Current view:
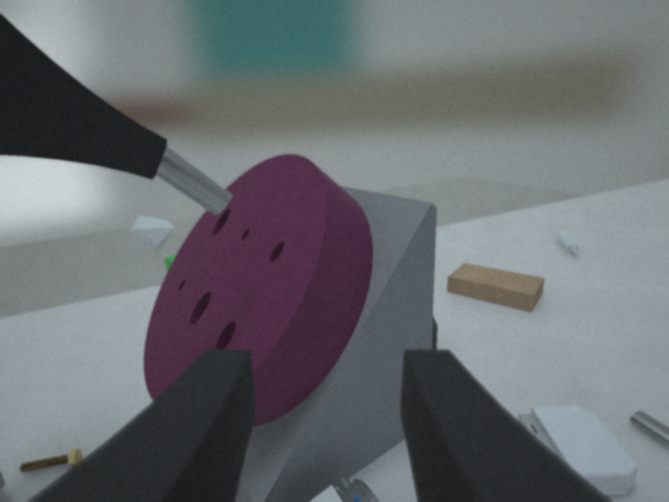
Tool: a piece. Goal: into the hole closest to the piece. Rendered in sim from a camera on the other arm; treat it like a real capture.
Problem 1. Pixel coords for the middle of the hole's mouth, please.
[277, 251]

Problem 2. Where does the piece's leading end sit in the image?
[223, 204]

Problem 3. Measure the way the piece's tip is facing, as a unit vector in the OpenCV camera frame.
[0.62, 0.49, 0.61]

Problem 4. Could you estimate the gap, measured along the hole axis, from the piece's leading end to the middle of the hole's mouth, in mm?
29 mm

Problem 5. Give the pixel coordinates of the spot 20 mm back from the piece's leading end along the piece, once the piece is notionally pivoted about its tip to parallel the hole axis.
[170, 171]

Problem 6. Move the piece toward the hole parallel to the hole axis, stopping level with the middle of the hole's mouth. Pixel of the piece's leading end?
[283, 243]

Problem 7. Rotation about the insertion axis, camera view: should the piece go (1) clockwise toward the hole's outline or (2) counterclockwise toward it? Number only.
2

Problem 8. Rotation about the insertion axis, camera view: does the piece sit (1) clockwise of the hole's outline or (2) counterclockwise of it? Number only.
1

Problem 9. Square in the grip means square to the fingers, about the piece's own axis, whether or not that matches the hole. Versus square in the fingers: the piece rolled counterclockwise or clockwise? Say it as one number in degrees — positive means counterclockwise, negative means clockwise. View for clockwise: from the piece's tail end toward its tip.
-21

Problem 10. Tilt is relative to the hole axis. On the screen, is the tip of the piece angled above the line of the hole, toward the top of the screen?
No

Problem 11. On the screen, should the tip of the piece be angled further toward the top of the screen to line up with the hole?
Yes

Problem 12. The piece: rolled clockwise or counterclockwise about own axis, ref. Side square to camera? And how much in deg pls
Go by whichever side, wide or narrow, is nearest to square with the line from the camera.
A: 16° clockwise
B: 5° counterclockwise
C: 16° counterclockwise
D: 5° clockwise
A

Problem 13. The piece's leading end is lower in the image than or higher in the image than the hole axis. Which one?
higher

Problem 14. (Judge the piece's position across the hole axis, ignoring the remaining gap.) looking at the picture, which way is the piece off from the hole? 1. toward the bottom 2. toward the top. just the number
2

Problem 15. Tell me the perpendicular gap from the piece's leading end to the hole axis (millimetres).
4 mm
